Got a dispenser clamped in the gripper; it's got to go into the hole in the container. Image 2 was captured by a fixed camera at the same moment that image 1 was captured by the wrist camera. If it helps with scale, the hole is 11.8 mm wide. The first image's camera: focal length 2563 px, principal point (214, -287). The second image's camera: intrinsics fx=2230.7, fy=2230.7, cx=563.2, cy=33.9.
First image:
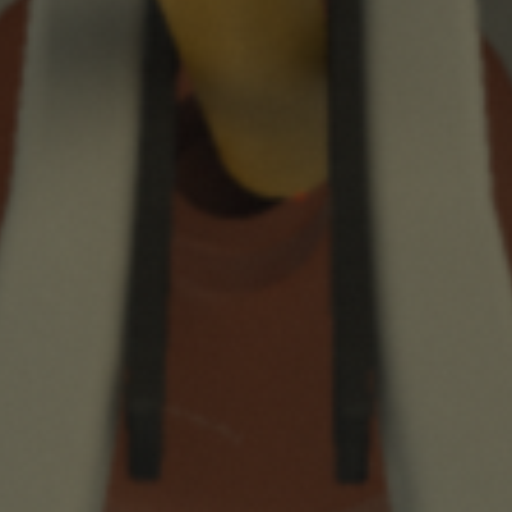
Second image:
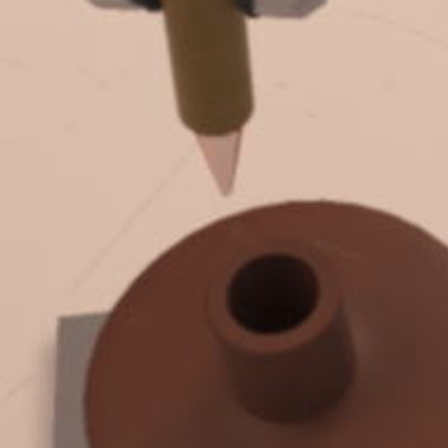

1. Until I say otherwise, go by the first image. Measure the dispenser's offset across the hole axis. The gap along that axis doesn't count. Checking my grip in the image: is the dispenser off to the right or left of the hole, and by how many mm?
Right, 4.9 mm
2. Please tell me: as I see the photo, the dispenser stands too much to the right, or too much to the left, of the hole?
Too much to the right
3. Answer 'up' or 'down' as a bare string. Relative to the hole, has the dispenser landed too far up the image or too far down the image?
down
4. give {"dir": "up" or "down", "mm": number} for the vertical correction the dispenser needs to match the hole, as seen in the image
{"dir": "up", "mm": 6.4}
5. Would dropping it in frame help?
No
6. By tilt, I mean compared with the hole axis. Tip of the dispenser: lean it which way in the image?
Left
